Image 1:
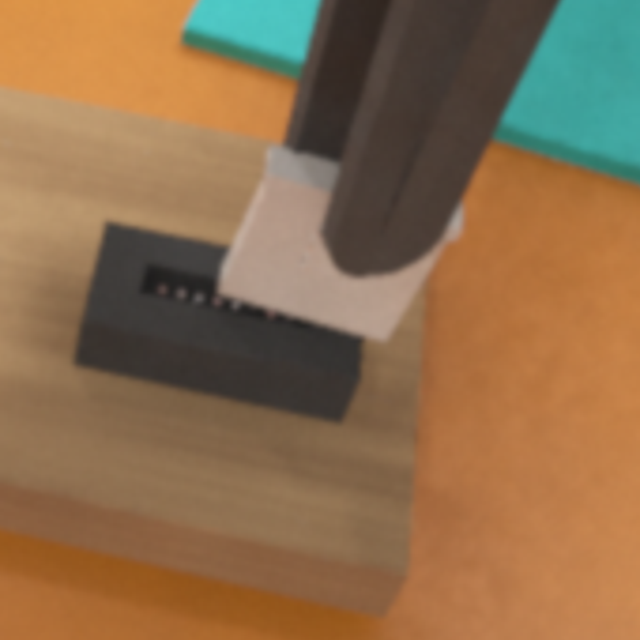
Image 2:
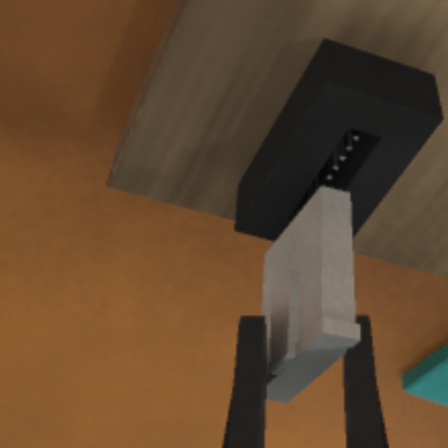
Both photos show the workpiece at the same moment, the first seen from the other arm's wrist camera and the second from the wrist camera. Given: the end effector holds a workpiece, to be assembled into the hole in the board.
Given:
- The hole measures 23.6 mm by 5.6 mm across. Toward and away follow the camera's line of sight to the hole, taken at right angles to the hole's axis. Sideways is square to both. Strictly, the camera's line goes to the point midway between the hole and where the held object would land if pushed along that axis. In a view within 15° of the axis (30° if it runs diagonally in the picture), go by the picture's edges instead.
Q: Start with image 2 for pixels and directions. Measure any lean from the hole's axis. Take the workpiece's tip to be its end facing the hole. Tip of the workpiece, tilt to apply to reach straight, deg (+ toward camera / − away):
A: -6°
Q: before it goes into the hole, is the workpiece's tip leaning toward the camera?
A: yes
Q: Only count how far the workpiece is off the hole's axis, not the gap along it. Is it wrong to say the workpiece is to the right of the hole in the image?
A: Yes
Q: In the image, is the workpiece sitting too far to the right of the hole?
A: No
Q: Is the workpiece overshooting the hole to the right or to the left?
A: left
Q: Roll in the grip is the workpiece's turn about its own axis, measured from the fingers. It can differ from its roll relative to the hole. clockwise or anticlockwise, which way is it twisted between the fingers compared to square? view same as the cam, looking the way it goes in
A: clockwise
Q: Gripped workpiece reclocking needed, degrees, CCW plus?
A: +24°
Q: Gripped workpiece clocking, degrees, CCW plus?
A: -24°
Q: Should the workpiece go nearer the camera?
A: Yes
